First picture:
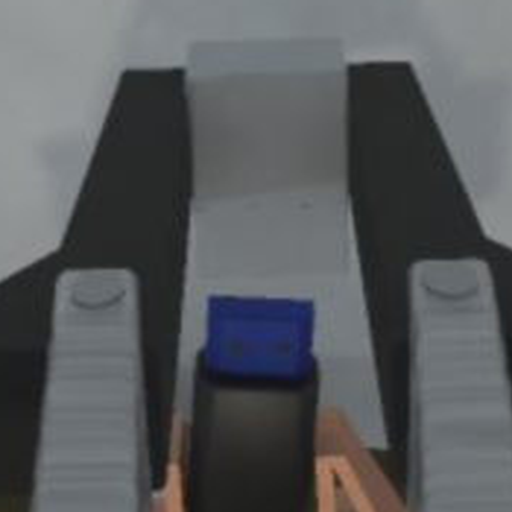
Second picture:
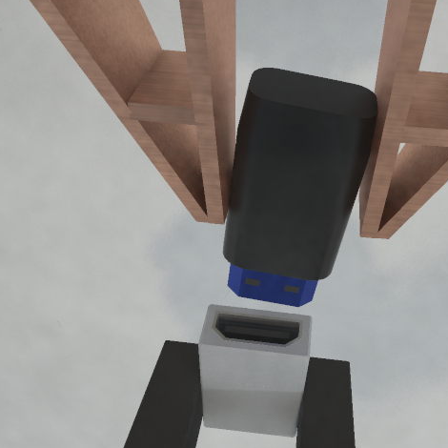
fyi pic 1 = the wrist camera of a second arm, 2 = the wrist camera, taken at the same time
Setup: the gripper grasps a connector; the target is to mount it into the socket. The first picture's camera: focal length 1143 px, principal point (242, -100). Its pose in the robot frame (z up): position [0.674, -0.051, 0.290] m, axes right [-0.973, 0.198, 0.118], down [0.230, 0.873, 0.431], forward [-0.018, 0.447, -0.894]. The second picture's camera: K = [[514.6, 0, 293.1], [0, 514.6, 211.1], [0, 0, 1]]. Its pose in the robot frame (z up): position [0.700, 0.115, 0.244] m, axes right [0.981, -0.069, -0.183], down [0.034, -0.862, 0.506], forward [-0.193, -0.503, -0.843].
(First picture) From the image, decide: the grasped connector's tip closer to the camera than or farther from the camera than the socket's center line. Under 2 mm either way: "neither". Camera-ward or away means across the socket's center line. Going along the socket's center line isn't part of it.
neither
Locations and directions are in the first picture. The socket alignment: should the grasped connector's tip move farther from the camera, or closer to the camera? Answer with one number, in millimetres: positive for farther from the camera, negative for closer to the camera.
-1.2
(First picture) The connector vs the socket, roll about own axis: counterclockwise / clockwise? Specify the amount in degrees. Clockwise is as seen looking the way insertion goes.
0°
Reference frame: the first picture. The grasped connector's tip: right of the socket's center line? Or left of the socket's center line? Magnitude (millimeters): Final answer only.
1.6 mm left
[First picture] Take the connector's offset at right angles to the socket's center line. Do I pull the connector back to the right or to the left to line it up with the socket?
right
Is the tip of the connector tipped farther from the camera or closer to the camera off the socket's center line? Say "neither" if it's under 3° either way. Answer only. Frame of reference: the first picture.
neither
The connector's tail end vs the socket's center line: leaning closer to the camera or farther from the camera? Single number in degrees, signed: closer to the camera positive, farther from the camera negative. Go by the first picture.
0
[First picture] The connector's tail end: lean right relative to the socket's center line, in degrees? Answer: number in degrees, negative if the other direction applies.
-5
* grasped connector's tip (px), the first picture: (261, 307)
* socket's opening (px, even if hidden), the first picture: (272, 255)
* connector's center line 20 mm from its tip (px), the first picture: (252, 432)
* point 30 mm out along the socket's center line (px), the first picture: (278, 447)
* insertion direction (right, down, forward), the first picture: [-0.04, -0.95, -0.30]
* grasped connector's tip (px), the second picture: (269, 292)
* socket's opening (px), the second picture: (257, 329)
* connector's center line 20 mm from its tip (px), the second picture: (290, 199)
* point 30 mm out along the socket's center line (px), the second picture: (265, 193)
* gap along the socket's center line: 8.6 mm
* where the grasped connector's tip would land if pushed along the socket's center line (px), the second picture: (267, 324)
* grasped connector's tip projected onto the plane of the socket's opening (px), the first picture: (259, 249)
